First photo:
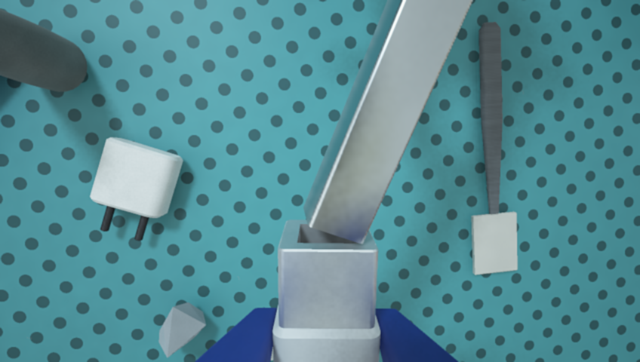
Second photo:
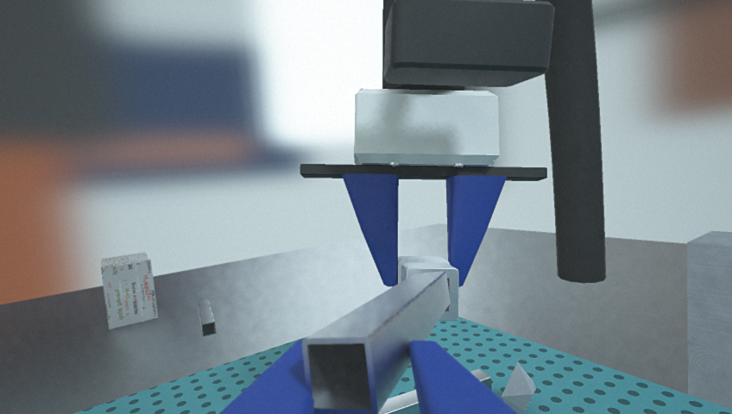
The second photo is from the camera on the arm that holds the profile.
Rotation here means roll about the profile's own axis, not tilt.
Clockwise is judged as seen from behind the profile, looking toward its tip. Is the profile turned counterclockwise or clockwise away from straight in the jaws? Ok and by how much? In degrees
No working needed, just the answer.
Counterclockwise, 8 degrees

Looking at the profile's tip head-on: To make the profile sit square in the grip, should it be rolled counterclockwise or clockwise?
Counterclockwise

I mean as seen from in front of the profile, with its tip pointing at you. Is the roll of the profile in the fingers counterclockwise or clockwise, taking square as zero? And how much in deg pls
Clockwise, 8 degrees

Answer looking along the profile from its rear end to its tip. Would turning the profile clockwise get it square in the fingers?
Yes
